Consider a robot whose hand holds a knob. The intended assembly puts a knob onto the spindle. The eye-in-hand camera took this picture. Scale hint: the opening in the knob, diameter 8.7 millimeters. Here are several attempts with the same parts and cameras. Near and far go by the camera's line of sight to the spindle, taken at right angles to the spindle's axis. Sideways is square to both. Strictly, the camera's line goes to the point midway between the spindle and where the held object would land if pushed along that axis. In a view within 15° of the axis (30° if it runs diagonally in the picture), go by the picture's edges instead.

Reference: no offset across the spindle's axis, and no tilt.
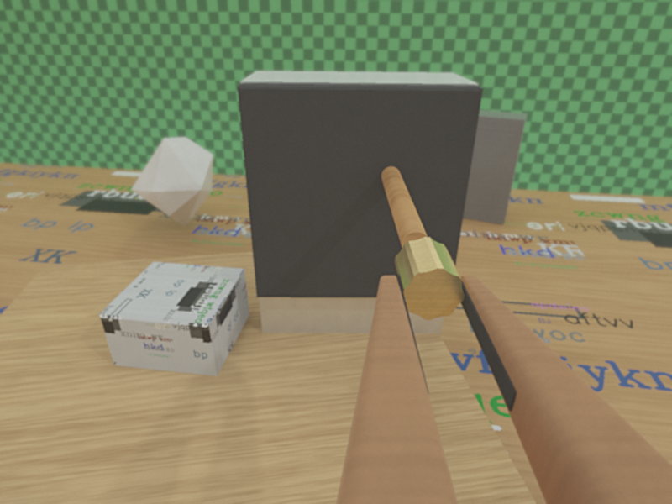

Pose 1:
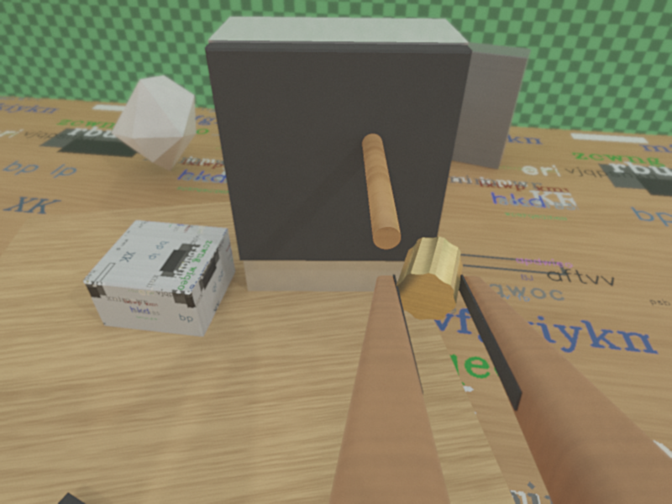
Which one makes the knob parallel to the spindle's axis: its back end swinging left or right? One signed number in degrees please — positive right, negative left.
17
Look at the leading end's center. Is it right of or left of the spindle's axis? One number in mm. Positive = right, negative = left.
12
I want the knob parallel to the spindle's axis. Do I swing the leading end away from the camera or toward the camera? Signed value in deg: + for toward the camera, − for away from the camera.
9
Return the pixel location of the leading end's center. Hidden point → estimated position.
[434, 259]
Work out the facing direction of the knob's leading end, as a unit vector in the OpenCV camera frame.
[0.32, -0.54, 0.78]

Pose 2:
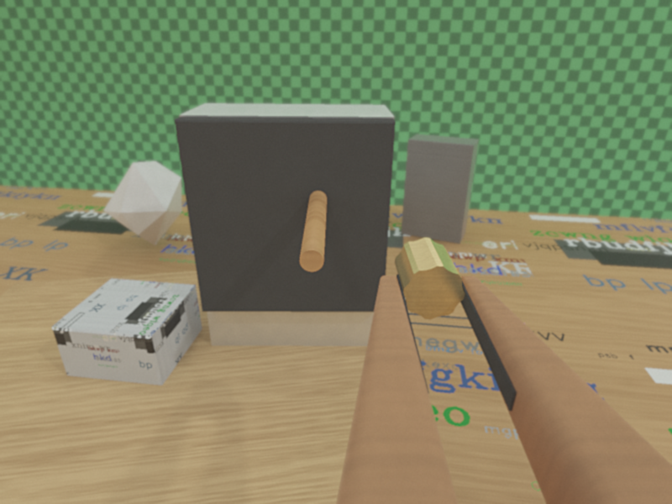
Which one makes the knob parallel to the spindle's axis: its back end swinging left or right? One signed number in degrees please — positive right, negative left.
0
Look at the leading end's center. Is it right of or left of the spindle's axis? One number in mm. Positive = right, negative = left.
34
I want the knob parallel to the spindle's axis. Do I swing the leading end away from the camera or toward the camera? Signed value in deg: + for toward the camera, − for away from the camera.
0
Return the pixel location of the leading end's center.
[421, 262]
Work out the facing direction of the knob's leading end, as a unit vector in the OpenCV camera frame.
[-0.01, -0.43, 0.90]

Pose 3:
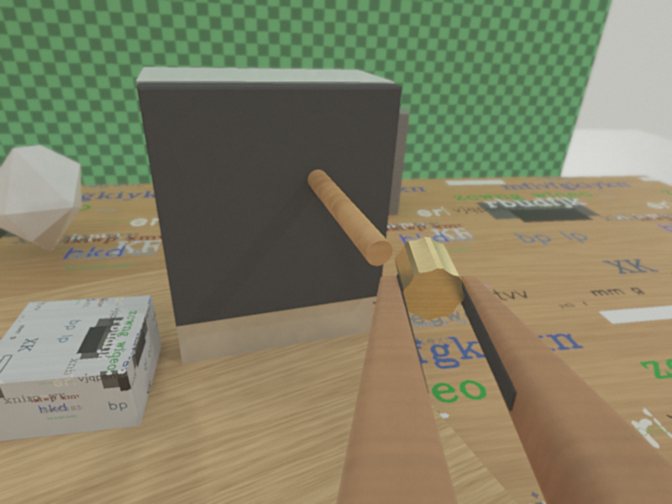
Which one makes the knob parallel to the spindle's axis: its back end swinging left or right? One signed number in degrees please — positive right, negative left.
13
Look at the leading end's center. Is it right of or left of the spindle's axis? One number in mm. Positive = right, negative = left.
7
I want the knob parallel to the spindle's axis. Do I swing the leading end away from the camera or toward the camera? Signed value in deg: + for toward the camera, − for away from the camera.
12
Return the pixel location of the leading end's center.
[421, 260]
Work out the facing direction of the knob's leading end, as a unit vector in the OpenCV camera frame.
[-0.01, -0.47, 0.88]

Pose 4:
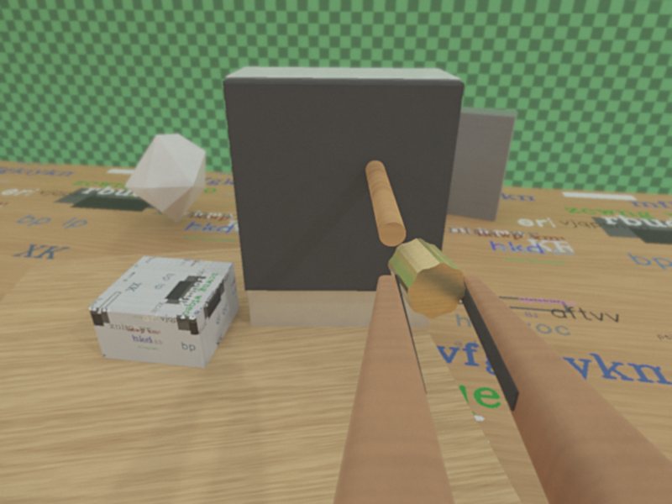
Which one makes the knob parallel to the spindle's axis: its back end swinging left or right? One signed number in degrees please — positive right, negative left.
-11
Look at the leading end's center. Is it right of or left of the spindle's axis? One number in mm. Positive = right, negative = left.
4
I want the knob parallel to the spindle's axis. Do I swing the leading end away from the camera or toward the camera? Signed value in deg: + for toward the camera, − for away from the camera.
2
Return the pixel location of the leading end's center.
[413, 263]
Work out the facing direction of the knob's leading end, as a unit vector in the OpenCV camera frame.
[-0.17, -0.37, 0.91]

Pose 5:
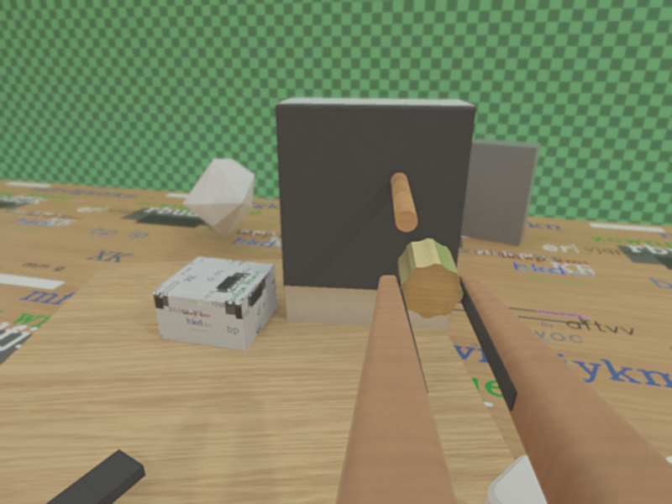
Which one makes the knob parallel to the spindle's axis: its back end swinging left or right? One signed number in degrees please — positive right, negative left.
0
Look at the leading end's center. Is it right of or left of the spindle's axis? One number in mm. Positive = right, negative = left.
3
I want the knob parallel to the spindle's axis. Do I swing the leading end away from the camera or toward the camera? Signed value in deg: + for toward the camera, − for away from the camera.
0
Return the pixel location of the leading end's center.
[424, 263]
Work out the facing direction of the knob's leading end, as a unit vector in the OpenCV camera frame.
[0.09, -0.38, 0.92]

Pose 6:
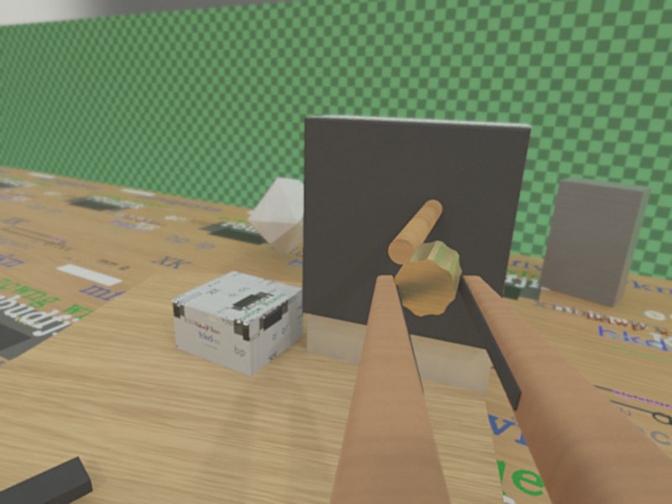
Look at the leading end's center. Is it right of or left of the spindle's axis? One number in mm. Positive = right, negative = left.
11
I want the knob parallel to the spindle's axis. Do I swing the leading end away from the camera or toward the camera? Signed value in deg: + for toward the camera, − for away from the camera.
0
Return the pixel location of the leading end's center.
[434, 266]
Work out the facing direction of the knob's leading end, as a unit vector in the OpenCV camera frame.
[0.34, -0.28, 0.90]

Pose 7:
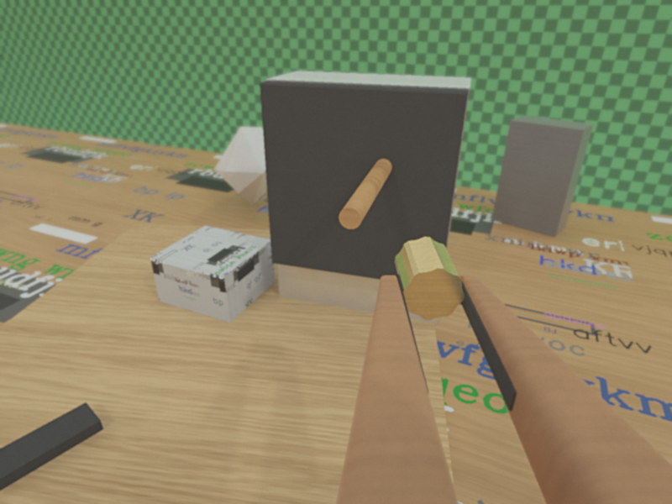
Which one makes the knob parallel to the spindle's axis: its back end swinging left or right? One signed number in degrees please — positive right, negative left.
-15
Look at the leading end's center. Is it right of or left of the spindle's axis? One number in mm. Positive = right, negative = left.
27
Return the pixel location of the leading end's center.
[421, 260]
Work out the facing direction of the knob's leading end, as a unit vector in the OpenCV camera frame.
[-0.01, -0.47, 0.88]
